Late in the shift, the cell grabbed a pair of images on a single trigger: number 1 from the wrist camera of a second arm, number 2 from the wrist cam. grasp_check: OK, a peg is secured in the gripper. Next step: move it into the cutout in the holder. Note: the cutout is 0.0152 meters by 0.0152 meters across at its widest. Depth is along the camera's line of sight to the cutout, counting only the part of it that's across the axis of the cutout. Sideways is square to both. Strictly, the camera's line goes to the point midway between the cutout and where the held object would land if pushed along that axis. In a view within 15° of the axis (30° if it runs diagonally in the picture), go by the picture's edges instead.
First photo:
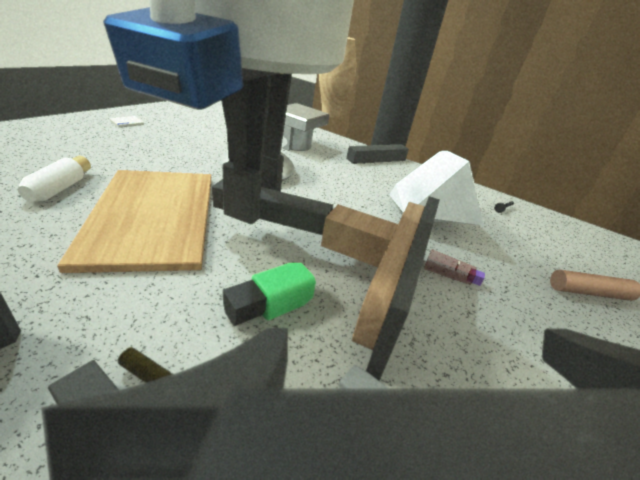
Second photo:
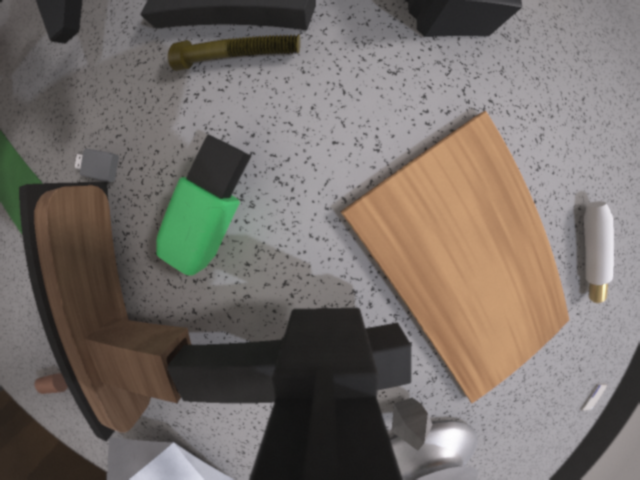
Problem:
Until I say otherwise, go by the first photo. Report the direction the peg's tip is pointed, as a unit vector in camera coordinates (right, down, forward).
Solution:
[0.95, 0.25, -0.17]
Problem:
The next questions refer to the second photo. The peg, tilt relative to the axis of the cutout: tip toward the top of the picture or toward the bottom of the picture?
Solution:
Down
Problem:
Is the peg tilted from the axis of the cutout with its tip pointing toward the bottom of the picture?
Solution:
Yes
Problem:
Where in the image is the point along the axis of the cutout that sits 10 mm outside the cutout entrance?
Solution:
(206, 368)
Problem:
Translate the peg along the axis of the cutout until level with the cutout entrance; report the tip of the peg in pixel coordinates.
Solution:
(180, 372)
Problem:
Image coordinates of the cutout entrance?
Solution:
(181, 364)
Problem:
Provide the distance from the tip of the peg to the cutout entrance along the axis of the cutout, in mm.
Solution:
1.2 mm
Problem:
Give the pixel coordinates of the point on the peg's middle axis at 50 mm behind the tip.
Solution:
(329, 365)
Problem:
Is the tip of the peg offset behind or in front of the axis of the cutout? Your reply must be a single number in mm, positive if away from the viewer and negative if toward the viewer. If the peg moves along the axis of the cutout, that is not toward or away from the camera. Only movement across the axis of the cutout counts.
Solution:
-0.4
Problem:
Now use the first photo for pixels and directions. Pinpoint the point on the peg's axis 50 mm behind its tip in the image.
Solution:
(252, 200)
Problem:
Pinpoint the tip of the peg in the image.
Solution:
(329, 220)
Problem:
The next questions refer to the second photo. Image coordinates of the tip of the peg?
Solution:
(183, 372)
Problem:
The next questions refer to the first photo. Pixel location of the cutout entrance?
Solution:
(329, 224)
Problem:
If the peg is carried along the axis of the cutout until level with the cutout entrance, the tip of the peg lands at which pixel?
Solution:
(330, 220)
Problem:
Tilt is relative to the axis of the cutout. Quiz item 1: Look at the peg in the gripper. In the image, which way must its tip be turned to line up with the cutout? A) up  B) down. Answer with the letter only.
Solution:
B
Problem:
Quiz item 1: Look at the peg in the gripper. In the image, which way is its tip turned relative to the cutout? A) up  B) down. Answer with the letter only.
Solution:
A
